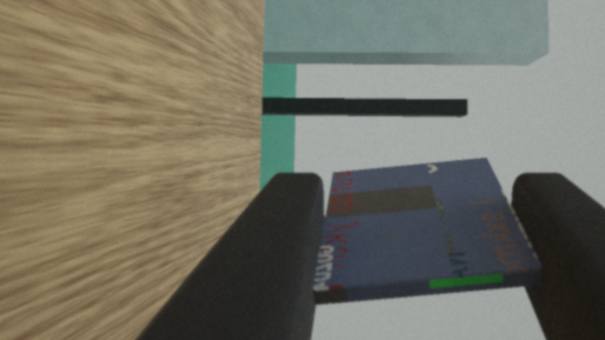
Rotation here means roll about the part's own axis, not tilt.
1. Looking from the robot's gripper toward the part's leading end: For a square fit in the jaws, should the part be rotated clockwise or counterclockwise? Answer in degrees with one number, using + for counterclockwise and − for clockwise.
-6
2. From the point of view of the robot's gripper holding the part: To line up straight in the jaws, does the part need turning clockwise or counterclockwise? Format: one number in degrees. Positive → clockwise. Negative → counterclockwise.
+6
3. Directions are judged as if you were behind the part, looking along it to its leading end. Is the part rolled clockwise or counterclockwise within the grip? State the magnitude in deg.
counterclockwise, 6°
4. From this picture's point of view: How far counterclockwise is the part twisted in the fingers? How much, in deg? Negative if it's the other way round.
+6
